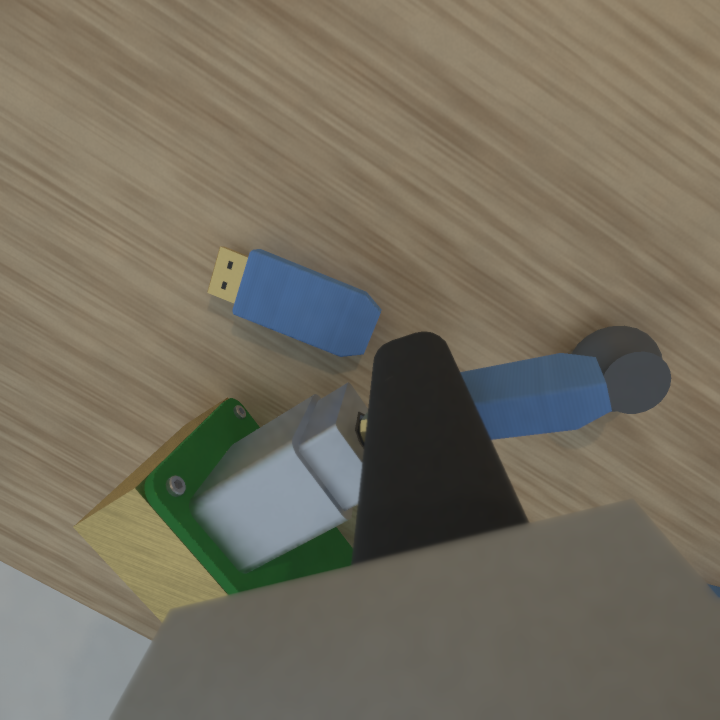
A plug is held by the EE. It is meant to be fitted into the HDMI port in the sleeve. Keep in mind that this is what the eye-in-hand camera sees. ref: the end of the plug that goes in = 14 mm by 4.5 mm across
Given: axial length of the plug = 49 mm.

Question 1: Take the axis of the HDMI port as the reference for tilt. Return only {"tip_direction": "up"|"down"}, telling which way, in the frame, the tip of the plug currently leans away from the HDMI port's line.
{"tip_direction": "up"}

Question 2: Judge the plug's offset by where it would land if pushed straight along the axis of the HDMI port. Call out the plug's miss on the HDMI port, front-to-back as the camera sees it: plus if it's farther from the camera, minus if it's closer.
-2.7 mm

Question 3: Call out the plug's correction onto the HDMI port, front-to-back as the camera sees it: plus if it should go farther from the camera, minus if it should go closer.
+2.7 mm

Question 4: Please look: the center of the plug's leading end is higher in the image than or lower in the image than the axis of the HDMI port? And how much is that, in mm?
Higher, 1.7 mm

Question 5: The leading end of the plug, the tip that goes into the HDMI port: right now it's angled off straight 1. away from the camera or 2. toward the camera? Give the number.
1

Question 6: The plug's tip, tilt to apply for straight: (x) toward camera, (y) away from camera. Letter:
x
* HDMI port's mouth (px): [364, 430]
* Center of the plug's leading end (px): [370, 419]
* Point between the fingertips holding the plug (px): [425, 400]
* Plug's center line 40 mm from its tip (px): [551, 390]
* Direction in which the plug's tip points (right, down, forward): [-0.88, 0.20, 0.43]
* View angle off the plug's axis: 64°
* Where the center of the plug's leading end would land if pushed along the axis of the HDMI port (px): [358, 426]
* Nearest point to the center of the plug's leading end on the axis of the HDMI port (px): [376, 423]
